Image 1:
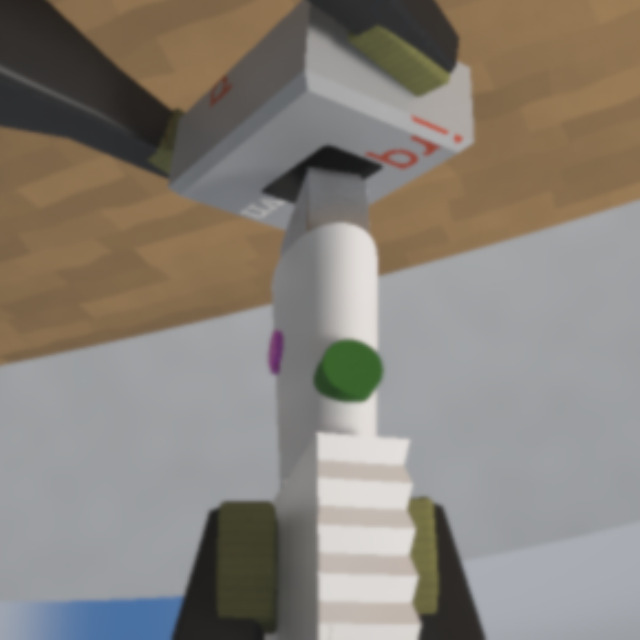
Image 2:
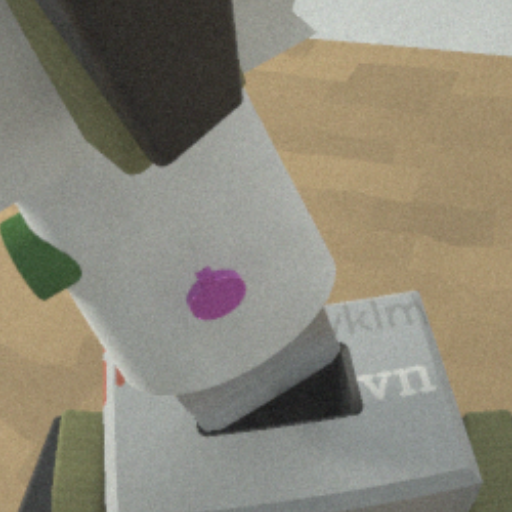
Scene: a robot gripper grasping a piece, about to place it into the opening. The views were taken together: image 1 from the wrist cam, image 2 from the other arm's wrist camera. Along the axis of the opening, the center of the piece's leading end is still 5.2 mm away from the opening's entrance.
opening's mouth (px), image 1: (320, 179)
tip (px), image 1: (321, 203)
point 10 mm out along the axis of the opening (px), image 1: (316, 234)
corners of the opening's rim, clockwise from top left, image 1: (265, 191), (328, 147), (378, 166), (312, 207)
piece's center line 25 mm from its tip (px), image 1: (324, 337)
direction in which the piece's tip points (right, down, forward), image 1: [0.01, -0.71, 0.70]
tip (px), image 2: (261, 372)
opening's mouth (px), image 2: (275, 388)
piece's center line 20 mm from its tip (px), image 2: (210, 287)
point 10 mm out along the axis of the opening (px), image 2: (272, 345)
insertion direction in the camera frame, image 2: [0.03, 0.80, 0.61]
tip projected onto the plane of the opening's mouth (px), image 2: (263, 393)
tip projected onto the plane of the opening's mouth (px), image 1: (323, 175)
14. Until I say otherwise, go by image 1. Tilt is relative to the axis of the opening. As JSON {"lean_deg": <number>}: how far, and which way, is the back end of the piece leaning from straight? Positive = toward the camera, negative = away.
{"lean_deg": 13}
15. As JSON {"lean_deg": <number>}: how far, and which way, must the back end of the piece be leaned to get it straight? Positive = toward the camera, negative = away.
{"lean_deg": -13}
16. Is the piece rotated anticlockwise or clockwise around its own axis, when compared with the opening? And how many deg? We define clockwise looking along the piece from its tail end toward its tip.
anticlockwise, 20°
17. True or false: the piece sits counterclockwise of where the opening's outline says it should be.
True.
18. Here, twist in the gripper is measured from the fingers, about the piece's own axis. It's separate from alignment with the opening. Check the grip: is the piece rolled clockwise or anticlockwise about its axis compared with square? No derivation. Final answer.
clockwise
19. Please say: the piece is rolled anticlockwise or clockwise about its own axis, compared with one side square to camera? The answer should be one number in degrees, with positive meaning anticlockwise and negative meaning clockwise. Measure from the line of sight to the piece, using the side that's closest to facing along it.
-15
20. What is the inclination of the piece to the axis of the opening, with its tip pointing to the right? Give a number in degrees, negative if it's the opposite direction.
-4
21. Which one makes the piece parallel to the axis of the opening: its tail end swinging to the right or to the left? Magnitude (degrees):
left, 4°
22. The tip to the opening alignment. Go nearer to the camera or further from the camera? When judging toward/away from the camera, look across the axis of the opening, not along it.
further
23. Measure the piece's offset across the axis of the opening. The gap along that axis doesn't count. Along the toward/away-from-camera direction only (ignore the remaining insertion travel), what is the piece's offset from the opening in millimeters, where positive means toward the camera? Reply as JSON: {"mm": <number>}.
{"mm": 2}
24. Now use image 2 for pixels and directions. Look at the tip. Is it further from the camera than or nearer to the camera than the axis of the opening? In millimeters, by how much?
nearer, 1 mm
